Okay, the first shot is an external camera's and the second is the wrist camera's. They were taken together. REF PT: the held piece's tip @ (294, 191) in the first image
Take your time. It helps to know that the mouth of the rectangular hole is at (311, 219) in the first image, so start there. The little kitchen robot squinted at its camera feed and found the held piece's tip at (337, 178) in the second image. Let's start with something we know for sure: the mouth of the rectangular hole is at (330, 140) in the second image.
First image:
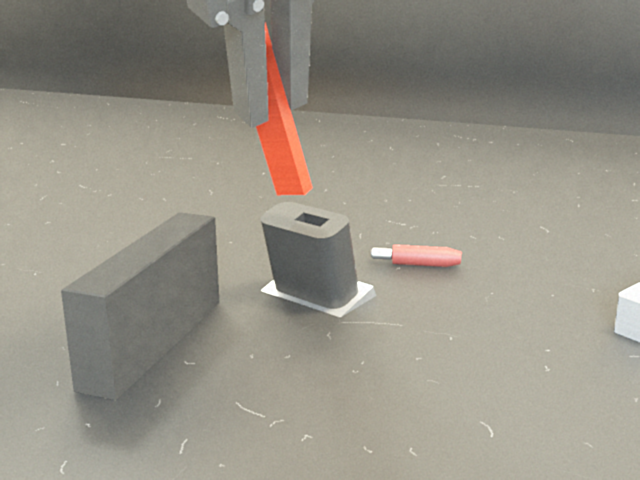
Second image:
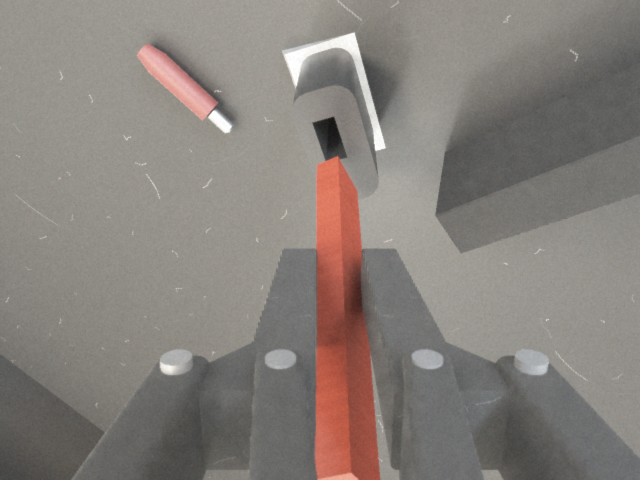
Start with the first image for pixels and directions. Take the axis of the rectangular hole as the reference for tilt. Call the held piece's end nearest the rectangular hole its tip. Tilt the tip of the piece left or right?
Left

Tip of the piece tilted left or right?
Right
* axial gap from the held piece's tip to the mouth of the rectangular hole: 13.1 mm
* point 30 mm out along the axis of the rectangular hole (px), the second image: (327, 188)
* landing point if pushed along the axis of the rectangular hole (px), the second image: (337, 158)

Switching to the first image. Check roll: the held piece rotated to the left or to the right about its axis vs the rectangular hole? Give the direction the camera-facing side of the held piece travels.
right
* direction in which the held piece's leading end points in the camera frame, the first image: [0.25, 0.87, 0.43]
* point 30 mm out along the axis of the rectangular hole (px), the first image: (301, 159)
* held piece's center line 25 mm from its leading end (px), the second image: (339, 234)

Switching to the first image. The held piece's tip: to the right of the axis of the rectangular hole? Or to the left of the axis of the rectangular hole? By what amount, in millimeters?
left, 5.4 mm
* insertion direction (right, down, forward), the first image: [0.14, 0.84, 0.52]

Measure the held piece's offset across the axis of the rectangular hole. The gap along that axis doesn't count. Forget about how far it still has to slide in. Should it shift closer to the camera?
Yes

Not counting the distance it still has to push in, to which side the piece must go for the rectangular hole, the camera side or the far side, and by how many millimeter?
To the camera side, 4.2 mm.
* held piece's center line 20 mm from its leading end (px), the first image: (282, 150)
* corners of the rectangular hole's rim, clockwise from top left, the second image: (312, 122), (334, 116), (347, 157), (326, 163)

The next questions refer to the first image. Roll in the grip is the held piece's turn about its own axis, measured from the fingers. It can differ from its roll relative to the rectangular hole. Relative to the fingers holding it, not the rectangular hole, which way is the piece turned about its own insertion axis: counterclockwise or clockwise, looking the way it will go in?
Counterclockwise

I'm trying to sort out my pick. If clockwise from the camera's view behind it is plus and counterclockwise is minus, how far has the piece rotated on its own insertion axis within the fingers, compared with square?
-26°
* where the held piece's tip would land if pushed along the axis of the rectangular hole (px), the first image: (299, 216)
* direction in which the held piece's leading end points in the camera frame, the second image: [0.00, -0.70, 0.71]

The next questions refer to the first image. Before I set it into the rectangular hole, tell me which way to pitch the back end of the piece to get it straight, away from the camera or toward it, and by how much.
Toward the camera by 6°

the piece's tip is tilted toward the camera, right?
yes
